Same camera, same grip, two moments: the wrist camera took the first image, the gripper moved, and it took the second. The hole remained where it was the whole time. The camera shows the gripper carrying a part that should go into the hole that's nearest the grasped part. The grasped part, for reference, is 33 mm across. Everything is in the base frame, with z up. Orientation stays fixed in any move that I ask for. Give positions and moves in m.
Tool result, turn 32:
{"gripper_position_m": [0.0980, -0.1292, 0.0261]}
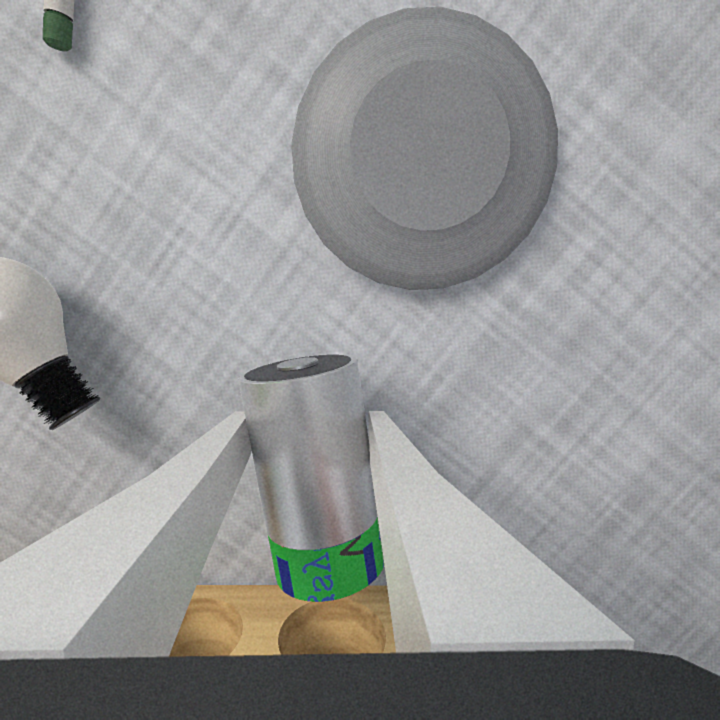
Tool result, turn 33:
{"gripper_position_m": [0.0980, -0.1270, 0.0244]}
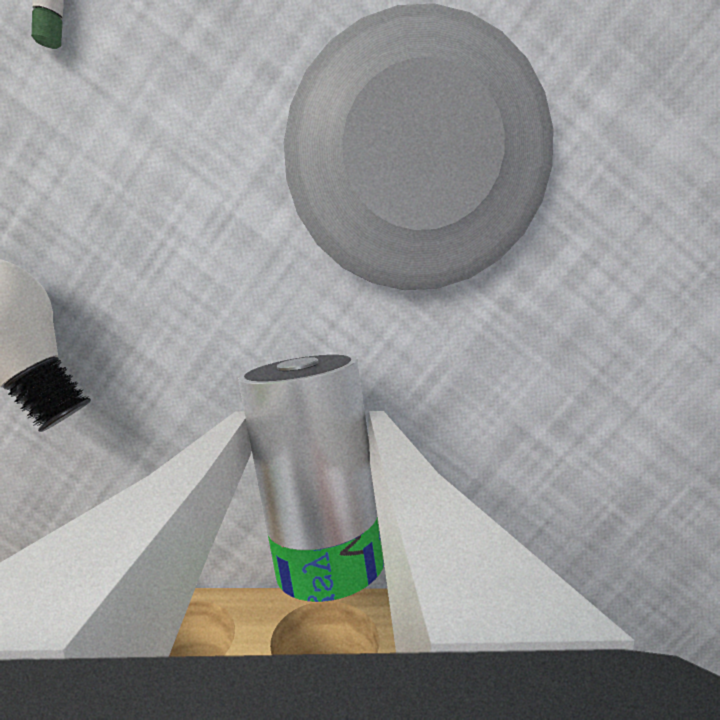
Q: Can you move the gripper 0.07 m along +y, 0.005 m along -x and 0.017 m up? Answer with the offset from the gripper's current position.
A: [-0.0050, 0.0700, 0.0170]
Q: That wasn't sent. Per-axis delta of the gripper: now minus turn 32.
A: [0.0000, 0.0022, -0.0017]
